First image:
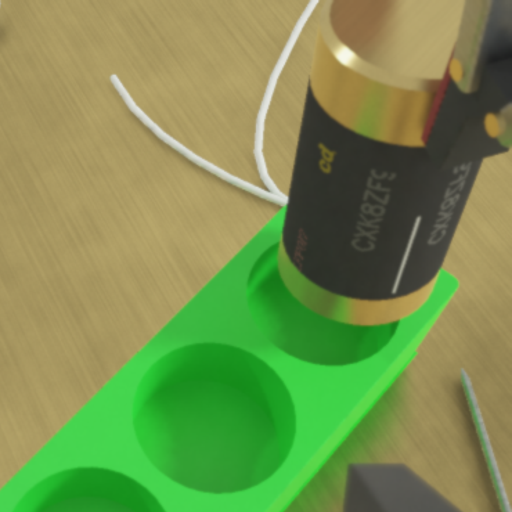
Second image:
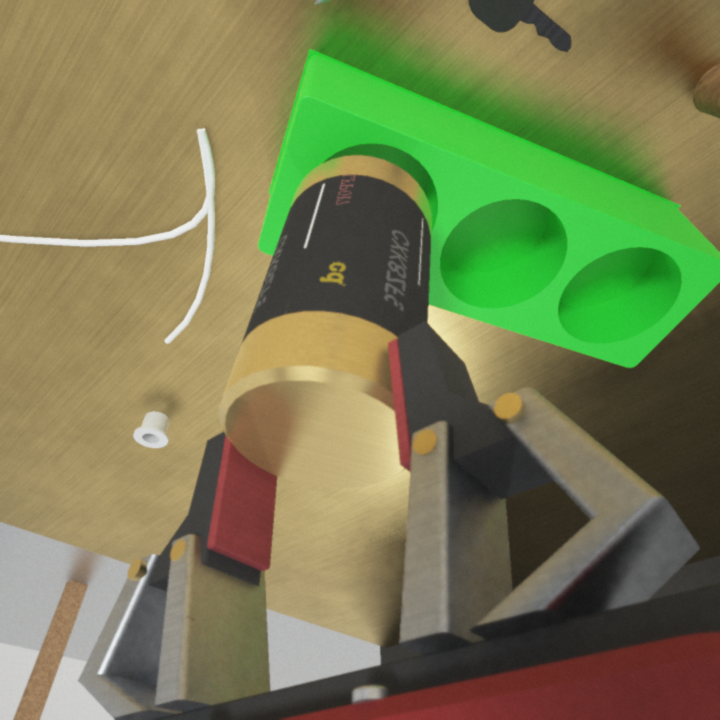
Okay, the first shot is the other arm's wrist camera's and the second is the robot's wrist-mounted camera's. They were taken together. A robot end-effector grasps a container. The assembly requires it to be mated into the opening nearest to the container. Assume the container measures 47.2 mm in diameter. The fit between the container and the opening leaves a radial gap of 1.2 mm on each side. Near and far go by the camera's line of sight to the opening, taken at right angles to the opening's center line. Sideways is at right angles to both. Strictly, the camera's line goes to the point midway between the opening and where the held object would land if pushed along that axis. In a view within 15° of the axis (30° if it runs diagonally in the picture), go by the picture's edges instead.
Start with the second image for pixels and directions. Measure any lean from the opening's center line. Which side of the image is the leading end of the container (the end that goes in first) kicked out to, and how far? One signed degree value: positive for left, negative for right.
-7.3°
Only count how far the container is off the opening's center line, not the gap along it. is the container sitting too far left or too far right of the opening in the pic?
too far left
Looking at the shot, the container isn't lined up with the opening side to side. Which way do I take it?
Right
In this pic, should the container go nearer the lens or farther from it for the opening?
Farther
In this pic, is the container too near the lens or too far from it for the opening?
Too near
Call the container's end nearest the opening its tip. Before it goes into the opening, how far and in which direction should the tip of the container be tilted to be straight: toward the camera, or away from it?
5.4° away from the camera
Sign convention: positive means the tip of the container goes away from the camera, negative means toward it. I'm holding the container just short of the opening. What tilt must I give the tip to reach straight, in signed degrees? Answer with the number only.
5.4
